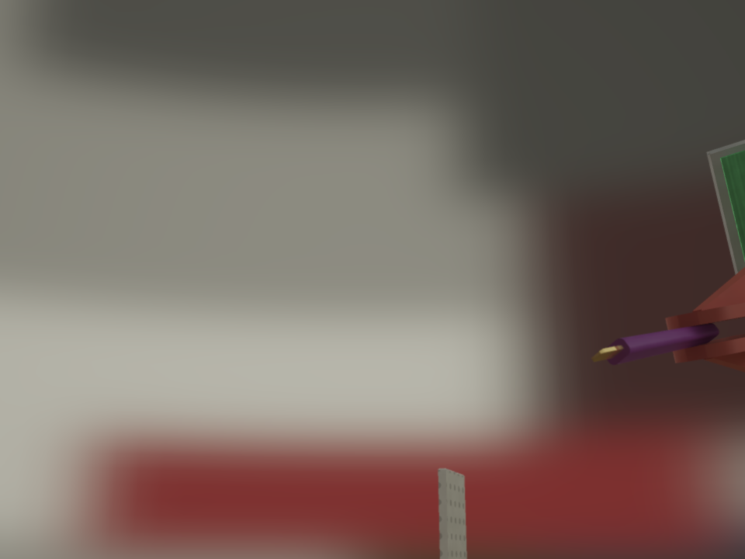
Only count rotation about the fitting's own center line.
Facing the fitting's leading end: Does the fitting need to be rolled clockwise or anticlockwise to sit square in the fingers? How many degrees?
27° clockwise
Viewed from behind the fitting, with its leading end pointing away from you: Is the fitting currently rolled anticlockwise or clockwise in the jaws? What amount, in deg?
27° clockwise
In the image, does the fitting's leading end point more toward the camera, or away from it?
Toward
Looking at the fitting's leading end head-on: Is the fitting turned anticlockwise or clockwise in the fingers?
Anticlockwise
